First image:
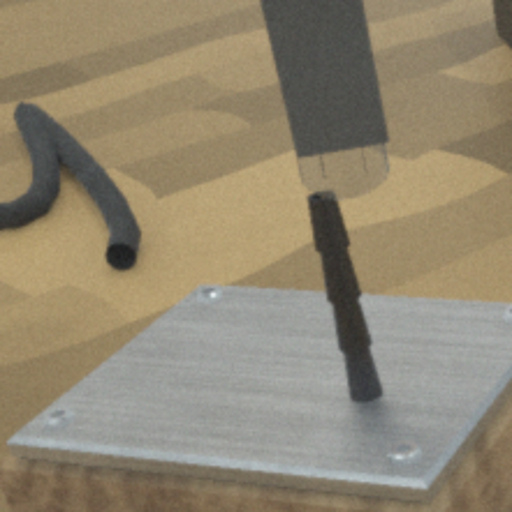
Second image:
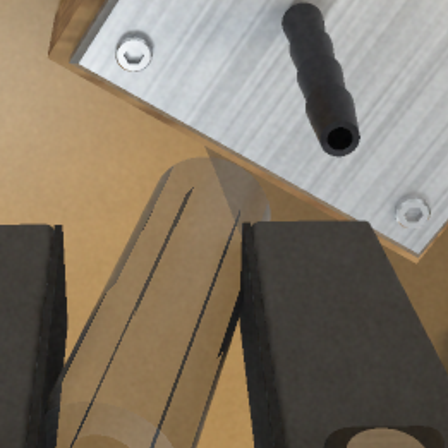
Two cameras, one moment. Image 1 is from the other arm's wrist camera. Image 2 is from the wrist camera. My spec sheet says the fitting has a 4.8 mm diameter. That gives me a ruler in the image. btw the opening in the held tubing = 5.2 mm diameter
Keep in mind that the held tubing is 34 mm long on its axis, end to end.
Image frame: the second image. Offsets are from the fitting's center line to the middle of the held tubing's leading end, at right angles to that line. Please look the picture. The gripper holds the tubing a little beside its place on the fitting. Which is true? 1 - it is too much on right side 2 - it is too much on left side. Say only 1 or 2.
2
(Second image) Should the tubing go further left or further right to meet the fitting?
right
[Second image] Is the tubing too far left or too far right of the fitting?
left
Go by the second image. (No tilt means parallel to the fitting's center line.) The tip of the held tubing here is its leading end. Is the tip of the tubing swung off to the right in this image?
Yes.
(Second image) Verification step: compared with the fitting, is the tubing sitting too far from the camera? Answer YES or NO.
YES
